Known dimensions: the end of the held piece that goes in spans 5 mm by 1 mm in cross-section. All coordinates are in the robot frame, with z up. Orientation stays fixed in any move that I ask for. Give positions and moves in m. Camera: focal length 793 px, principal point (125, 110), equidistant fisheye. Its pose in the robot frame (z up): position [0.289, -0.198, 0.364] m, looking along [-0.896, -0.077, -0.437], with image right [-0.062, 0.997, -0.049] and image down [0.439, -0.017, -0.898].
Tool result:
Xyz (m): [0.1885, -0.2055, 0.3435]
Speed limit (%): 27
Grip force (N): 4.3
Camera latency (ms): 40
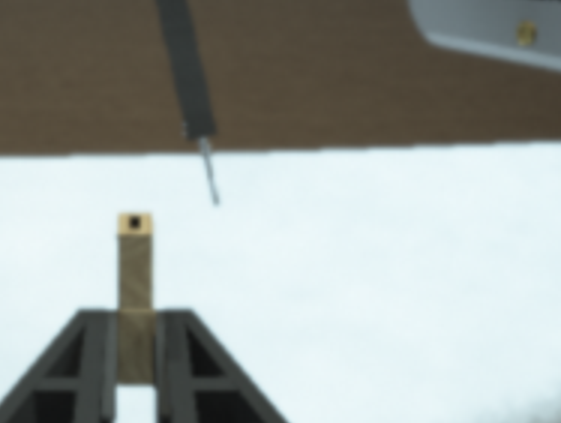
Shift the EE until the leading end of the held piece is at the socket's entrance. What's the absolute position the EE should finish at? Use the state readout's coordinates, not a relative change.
[0.1900, -0.2167, 0.3410]
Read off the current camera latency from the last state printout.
40 ms
